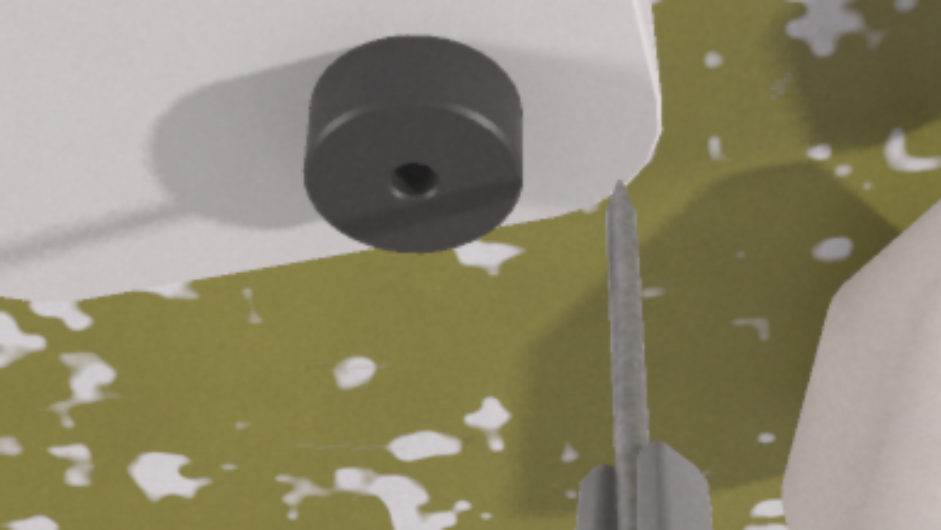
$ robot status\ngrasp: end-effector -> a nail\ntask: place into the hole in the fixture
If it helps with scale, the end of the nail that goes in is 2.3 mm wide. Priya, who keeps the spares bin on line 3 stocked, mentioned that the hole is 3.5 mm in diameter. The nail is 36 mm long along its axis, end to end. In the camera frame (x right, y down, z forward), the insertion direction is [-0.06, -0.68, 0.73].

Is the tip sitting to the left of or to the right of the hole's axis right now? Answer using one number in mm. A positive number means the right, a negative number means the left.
15.8

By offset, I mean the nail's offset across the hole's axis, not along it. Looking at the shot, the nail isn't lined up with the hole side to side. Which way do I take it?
Left

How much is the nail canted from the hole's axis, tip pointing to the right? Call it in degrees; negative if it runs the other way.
1

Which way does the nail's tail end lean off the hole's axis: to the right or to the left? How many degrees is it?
Left, 1°

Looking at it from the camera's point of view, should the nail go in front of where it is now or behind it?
behind

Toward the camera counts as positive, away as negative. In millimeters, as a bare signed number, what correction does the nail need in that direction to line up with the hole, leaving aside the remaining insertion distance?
-1.9

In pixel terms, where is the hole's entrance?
(413, 182)

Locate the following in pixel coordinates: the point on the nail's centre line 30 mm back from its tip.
(635, 512)

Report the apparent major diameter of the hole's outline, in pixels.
46 px

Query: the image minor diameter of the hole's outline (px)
32 px

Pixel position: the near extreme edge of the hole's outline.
(412, 166)

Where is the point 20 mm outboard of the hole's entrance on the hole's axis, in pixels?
(405, 385)

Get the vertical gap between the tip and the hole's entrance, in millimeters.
2.2 mm

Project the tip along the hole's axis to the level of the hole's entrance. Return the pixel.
(617, 160)

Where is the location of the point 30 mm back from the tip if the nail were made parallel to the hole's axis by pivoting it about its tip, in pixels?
(644, 509)
